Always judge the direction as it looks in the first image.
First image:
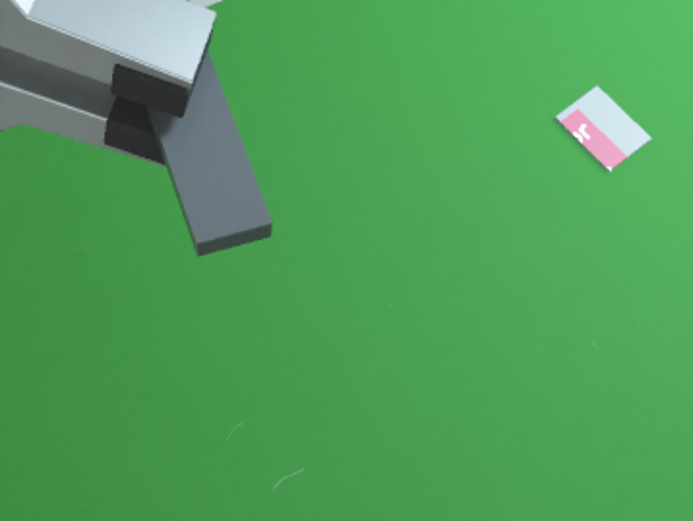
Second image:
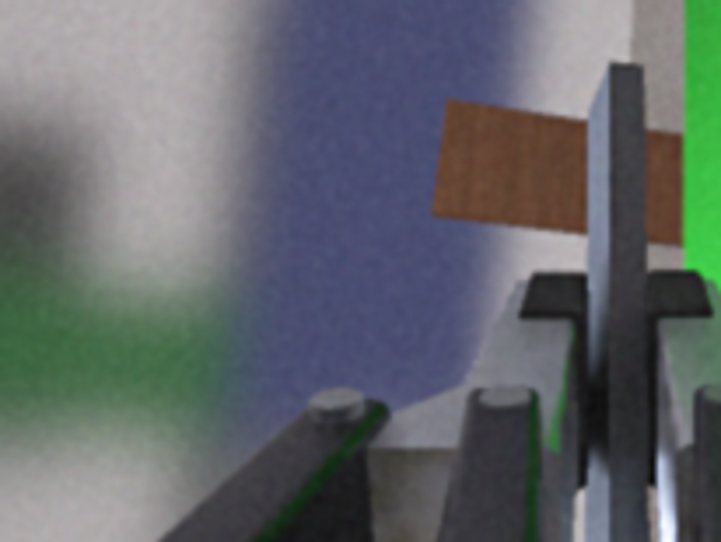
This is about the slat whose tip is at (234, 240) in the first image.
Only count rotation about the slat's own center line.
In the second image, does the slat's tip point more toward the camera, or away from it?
Away
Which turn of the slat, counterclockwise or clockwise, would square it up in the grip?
Clockwise
